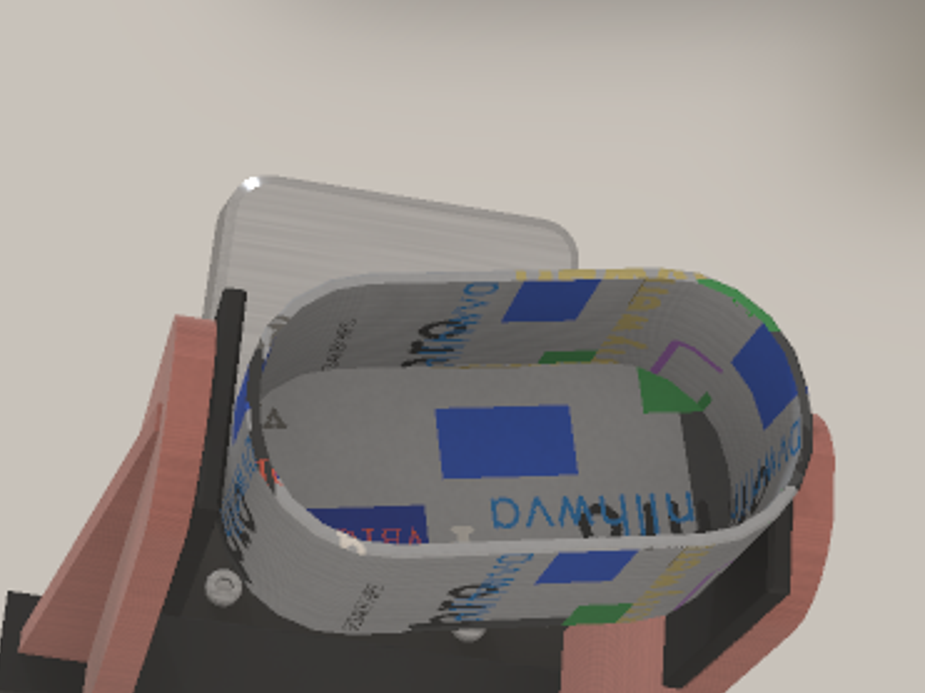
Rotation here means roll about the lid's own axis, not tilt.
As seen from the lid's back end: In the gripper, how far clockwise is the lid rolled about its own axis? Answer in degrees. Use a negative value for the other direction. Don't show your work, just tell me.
11
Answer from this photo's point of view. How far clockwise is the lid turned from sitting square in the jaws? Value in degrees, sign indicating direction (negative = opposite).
-11
